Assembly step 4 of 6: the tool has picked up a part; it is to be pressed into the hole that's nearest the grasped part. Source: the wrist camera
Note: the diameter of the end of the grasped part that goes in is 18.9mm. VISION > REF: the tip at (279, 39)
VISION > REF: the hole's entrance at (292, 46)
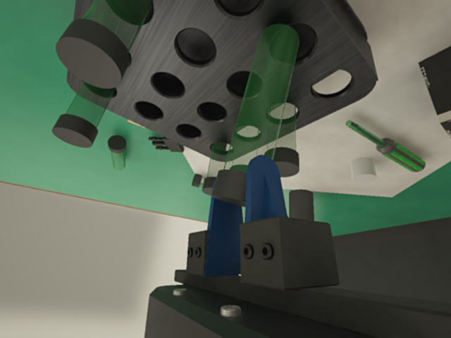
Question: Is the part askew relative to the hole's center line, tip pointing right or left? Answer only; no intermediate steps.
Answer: Right
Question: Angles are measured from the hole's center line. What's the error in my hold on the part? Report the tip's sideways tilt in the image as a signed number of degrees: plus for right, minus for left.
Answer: 10°
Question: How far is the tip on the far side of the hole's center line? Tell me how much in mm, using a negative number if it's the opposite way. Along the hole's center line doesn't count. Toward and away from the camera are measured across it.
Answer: -7.5
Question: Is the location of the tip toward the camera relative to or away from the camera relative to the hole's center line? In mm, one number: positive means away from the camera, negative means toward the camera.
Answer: -7.5
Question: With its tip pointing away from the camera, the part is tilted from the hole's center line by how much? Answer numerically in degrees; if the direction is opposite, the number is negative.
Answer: -10
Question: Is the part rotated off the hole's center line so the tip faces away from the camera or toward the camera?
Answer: Toward
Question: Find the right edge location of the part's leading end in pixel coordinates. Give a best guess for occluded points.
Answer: (297, 39)
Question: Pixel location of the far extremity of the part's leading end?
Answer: (280, 53)
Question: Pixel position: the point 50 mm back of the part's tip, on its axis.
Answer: (256, 132)
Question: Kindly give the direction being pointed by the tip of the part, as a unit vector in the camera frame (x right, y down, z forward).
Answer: [0.26, -0.94, 0.23]
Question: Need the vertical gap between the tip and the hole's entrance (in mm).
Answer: 4.3 mm
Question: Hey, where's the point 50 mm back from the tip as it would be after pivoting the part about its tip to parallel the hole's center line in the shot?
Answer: (276, 121)
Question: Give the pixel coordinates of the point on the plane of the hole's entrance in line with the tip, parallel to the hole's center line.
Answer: (279, 34)
